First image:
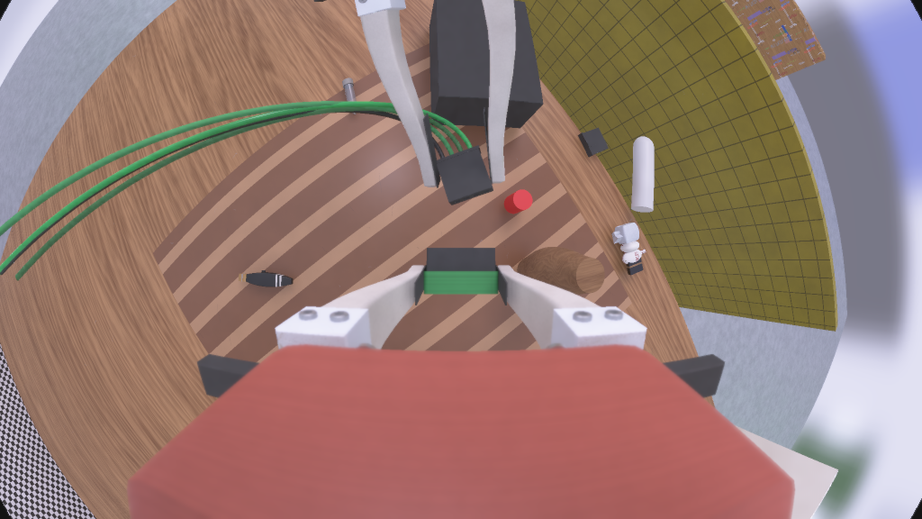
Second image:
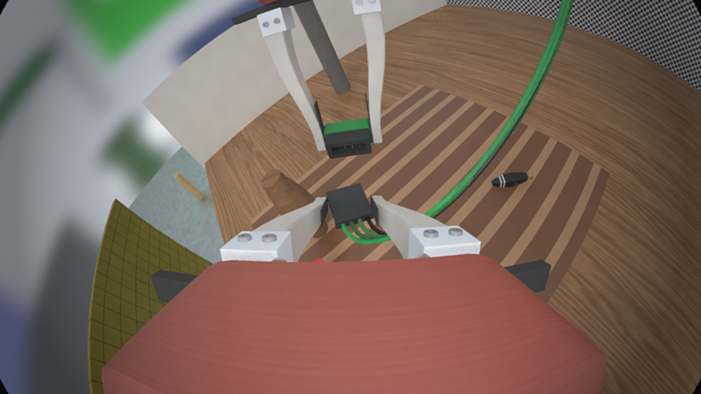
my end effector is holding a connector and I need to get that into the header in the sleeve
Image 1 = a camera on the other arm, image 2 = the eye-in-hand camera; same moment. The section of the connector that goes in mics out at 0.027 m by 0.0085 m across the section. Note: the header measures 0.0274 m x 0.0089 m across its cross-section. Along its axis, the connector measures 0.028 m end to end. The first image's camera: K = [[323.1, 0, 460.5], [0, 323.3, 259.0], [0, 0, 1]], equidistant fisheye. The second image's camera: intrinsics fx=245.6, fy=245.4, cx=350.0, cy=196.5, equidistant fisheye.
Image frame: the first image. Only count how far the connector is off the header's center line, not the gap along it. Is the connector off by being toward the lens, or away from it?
Away from the lens, 9.4 mm.

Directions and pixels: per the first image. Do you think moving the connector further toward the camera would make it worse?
No

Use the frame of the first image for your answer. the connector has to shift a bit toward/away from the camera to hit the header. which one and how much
toward, 9.4 mm

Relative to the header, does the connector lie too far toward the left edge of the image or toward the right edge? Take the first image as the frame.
It lies too far toward the right edge.

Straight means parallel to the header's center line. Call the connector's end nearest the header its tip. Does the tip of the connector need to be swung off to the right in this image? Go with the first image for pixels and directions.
No.
